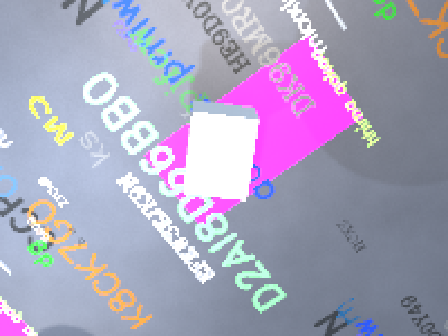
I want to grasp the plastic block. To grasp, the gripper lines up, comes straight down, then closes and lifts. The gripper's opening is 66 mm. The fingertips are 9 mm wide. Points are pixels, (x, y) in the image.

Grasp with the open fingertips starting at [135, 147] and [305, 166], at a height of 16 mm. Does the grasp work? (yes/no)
yes
